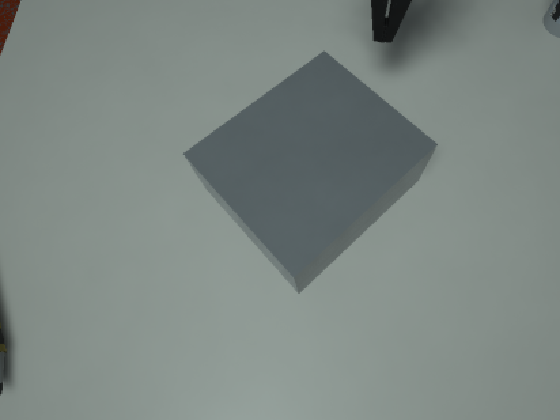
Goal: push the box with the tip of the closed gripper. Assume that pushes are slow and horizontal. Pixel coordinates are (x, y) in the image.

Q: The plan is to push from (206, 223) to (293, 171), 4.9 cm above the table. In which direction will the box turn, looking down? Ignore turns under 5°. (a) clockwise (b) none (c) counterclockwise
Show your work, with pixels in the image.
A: In the image, it goes mostly right.
The center of mass is at (312, 168). Projected to the push's height, it's at (311, 160).
The push's line passes through the center of mass.
Pushing right, through the center of mass, slides it with almost no turn.
Answer: b
